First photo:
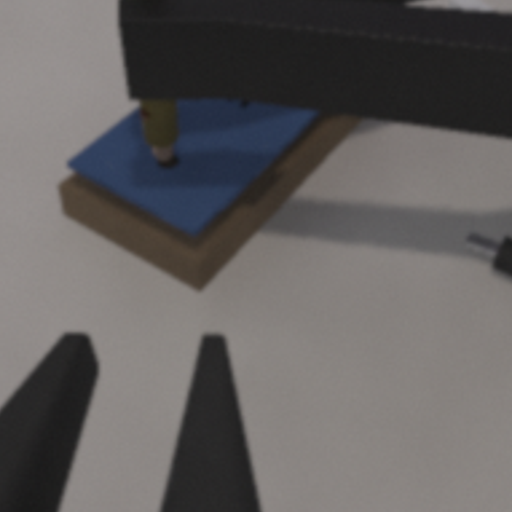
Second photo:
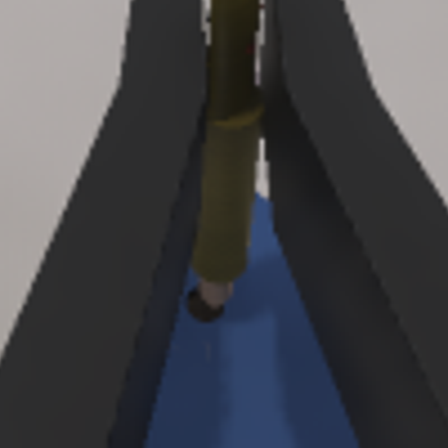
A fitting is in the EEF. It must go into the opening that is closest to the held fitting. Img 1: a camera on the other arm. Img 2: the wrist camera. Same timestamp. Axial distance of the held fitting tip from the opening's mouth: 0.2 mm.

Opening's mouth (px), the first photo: [168, 161]
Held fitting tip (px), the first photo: [164, 156]
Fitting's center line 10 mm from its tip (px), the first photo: [160, 123]
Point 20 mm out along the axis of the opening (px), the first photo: [161, 89]
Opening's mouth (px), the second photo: [205, 303]
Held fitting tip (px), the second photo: [214, 297]
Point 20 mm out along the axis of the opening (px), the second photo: [221, 175]
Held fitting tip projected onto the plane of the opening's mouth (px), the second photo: [214, 298]
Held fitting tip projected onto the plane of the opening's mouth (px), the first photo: [164, 157]

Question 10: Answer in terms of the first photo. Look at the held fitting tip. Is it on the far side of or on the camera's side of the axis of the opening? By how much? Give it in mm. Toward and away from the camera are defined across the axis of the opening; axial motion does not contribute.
1 mm to the far side

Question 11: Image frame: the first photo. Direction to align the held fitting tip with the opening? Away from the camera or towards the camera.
Towards

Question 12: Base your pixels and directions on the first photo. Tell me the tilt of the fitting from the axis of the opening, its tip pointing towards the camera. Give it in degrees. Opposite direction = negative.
-2

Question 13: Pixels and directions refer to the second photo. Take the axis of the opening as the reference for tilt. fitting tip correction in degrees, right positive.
-3
